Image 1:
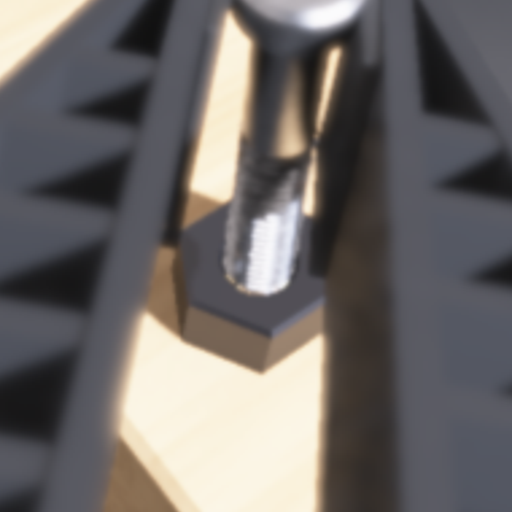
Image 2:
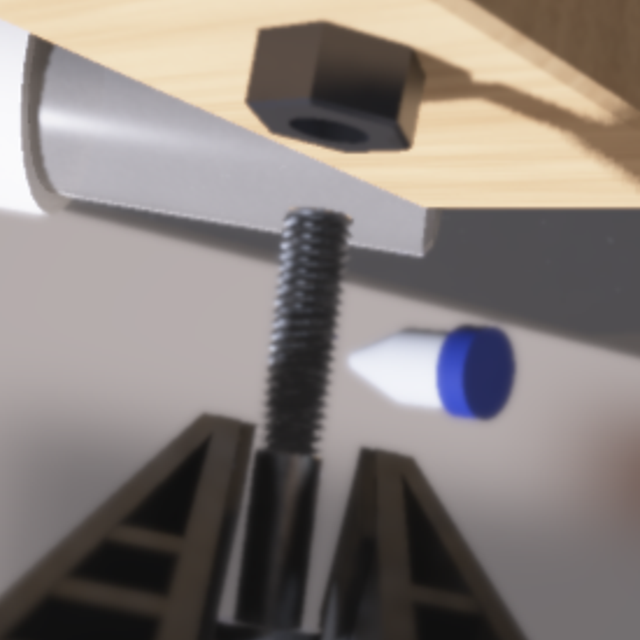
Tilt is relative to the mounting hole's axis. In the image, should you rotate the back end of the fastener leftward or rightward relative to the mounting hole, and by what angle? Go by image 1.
Rightward, 3°
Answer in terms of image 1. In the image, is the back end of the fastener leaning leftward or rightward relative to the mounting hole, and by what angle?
Leftward, 3°
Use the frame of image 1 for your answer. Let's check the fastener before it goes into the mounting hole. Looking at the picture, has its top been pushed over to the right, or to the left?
Left
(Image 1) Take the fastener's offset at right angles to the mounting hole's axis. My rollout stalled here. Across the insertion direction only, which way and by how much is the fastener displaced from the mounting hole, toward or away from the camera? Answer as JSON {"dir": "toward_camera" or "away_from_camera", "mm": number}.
{"dir": "toward_camera", "mm": 5}
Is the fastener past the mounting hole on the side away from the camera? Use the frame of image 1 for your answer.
No
